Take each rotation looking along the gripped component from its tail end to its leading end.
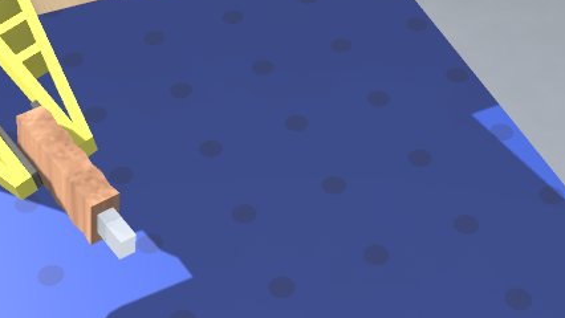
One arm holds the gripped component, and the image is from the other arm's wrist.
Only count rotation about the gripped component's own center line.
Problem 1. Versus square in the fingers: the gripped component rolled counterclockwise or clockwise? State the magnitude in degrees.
Counterclockwise, 15°
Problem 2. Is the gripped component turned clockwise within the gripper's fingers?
No
